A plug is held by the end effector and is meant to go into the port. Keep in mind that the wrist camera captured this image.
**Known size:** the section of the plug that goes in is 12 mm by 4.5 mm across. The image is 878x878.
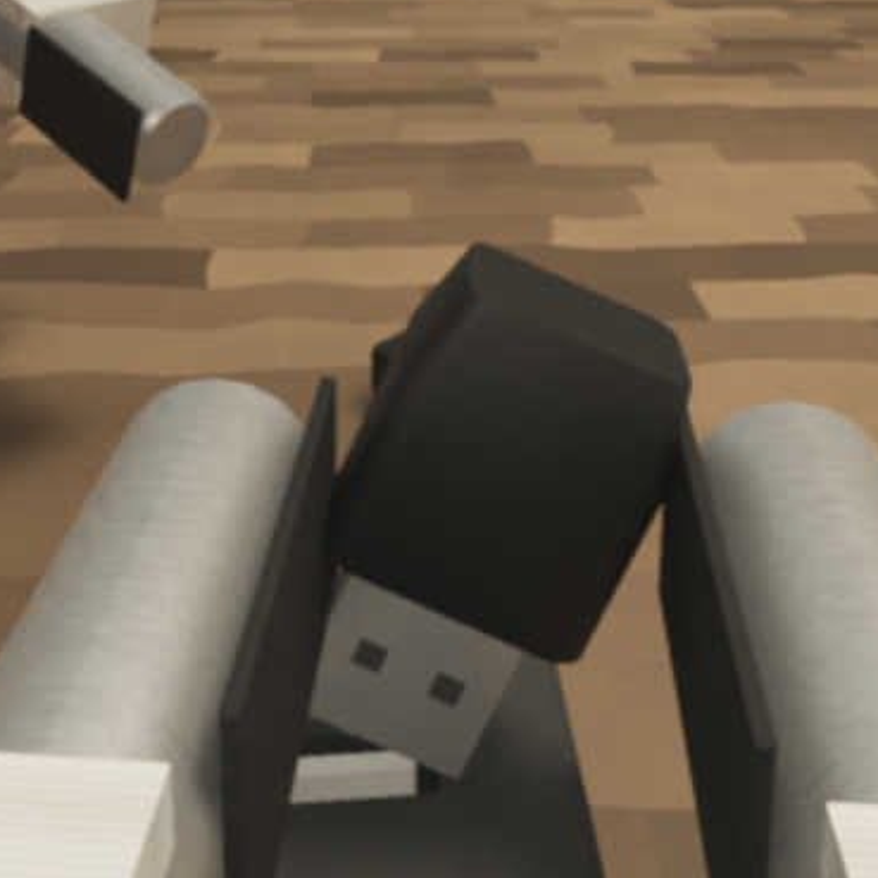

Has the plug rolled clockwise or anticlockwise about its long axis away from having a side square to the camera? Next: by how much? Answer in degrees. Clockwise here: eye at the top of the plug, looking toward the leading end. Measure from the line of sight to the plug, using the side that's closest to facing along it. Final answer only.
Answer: Anticlockwise, 14 deg
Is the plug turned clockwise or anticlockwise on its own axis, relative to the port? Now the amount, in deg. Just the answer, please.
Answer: Clockwise, 8 deg
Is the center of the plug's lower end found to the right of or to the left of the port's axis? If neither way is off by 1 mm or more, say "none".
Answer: Right
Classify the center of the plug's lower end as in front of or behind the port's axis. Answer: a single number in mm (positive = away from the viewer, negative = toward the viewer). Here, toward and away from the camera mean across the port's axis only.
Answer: 1.0
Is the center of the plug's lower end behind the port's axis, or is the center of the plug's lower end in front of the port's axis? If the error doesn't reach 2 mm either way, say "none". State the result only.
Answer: none
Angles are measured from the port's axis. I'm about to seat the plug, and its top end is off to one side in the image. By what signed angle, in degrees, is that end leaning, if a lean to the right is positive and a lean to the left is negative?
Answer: 24°
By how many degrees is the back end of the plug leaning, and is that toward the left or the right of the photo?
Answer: 24°, toward the right.
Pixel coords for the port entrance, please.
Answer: [341, 765]
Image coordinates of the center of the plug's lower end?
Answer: [375, 717]
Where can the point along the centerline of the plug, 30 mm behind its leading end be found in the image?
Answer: [571, 323]
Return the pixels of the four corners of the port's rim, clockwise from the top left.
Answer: [248, 739], [433, 728], [439, 792], [241, 806]
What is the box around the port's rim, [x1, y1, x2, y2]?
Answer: [241, 728, 439, 806]
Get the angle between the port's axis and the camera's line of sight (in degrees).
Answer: 44 deg
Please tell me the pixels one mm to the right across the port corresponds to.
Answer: 15.6
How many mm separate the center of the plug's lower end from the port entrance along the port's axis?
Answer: 2.5 mm
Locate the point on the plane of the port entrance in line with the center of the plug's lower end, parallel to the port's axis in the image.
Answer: [375, 750]
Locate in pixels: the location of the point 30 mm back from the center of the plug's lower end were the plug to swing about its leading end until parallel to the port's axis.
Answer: [374, 289]
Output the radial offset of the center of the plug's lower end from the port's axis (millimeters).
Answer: 2.4 mm
